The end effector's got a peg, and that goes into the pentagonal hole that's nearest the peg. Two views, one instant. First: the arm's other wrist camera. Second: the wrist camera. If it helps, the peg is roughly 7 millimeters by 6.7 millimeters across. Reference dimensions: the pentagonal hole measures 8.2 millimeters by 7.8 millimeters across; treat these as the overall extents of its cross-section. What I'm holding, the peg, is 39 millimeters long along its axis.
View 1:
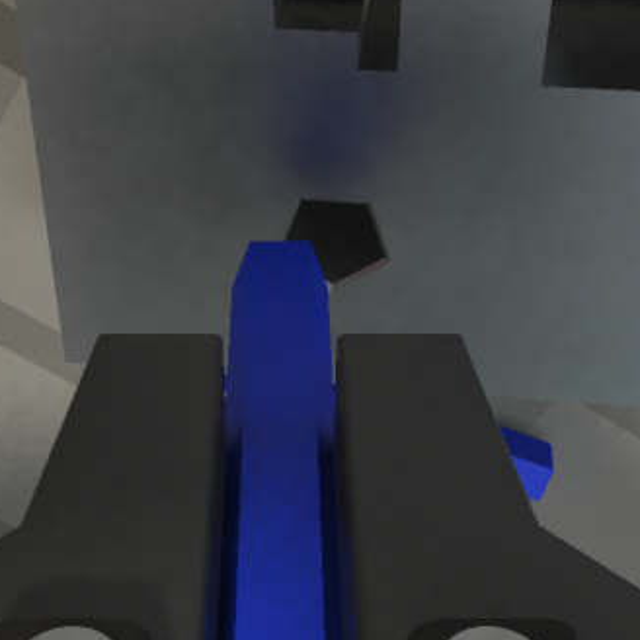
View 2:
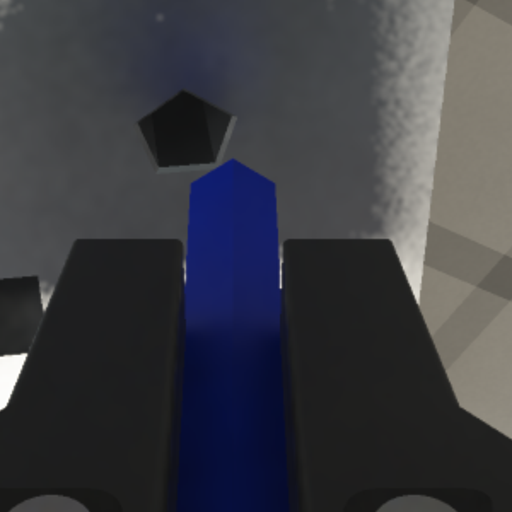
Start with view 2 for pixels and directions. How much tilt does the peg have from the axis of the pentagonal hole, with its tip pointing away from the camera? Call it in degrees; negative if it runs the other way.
1

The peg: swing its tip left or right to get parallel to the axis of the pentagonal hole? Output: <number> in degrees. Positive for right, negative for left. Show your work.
Tip at (232, 191)
30 mm back along its center line: (232, 487)
If it were straight, that would be at (296, 484)
The difference has a component of 63.5 px left
At about 16.55 px/mm, that's 63.5 / 16.55 = 3.8 mm
Its rear end leans asin(3.8 / 30) = 7° that way, so its tip points right
Final answer: -7

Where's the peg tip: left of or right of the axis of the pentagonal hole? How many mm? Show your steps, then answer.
Tip at (232, 191), pentagonal hole at (185, 135)
Gap along the axis ≈ 6.6 mm
Pushed straight in, it lands at (223, 147)
Its miss has a component of 34.1 px right
Scale that way ≈ 11.39 px/mm
Offset = 34.1 / 11.39 = 3.0 mm
Final answer: 3.0 mm right

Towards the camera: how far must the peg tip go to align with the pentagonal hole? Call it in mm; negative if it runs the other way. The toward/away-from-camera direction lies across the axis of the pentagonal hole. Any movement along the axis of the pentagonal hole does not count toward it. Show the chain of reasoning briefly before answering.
View 2: tip at (232, 191), pentagonal hole at (185, 135)
View 1: tip at (279, 272), pentagonal hole at (332, 242)
Let g be the gap along the axis, d the offset away from view 2's camera, and s the offset to the right in view 2
s ≈ 3.0 mm
In view 2 it looks 5.3 mm out along the axis: 0.55 g + 0.83 d - 0.02 s = 5.3
In view 1 it looks 2.7 mm out along the axis: 0.57 g - 0.79 d + 0.21 s = 2.7
Solving: g = 6.6 mm, d = 2.1 mm
Final answer: 2.1
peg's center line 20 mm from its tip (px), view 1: (279, 471)
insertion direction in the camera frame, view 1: [0.13, -0.56, 0.82]
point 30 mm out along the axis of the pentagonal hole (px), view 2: (229, 389)
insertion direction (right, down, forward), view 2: [-0.13, -0.56, 0.82]
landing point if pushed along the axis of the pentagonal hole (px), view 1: (290, 222)
